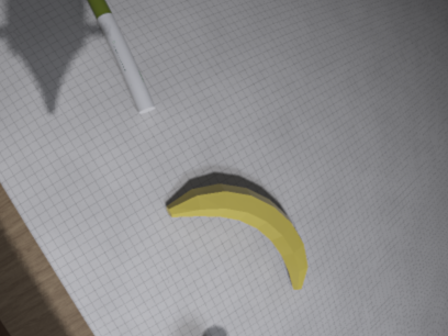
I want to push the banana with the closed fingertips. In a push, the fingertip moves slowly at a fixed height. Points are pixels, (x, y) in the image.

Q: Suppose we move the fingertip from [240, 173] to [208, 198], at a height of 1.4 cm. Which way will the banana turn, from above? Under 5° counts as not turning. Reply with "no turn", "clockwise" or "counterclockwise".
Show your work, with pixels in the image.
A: In the image, it goes mostly left.
The center of mass is at [258, 223].
The push's line passes above the center of mass.
Pushing left, above the center of mass, turns it counterclockwise.
Answer: counterclockwise
